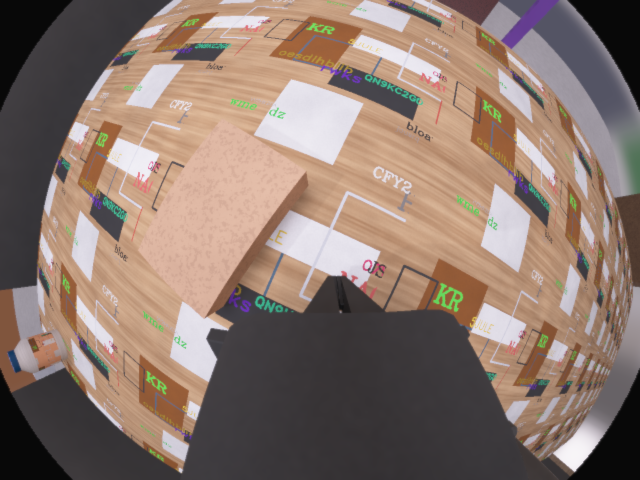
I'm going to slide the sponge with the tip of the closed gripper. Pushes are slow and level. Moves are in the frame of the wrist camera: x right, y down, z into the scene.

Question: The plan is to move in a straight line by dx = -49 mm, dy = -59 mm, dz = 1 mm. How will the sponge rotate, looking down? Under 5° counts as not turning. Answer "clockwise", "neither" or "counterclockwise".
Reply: counterclockwise

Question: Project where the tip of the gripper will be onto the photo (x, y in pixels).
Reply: (248, 170)

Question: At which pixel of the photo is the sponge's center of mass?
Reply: (216, 216)

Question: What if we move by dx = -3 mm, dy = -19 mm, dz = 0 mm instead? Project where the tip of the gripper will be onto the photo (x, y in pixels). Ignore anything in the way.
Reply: (330, 242)

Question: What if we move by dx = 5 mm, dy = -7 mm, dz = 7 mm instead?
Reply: (344, 264)

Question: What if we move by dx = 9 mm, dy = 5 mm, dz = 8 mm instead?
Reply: (350, 284)
